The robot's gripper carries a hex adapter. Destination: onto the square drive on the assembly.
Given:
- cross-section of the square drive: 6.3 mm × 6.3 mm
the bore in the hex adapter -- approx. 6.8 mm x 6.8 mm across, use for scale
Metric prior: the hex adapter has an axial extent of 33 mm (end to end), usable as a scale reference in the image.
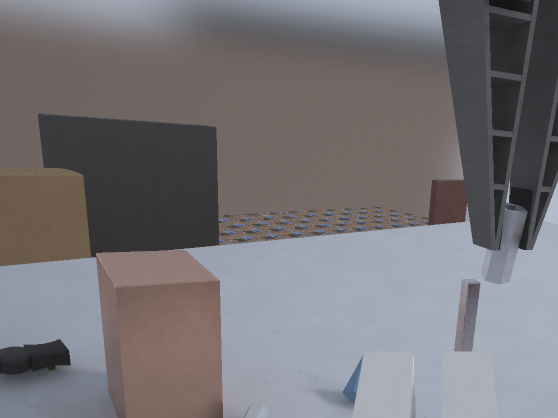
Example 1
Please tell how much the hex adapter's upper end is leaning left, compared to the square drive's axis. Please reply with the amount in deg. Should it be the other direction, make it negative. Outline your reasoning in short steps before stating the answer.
Leading end at (495, 278)
30 mm back along its center line: (510, 214)
If it were straight, that would be at (503, 210)
The difference has a component of 6.9 px right
At about 2.37 px/mm, that's 6.9 / 2.37 = 2.9 mm
Its upper end leans asin(2.9 / 30) = 6° that way, so its leading end points left
So: -6

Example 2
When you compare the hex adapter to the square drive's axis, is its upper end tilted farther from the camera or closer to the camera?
closer

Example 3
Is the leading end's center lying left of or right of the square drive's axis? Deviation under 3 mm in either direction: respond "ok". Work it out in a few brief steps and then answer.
Leading end at (495, 278), square drive at (471, 280)
Gap along the axis ≈ 1.4 mm
Pushed straight on, it lands at (494, 281)
Its miss has a component of 23.2 px right
Scale that way ≈ 2.26 px/mm
Offset = 23.2 / 2.26 = 10.3 mm
So: right
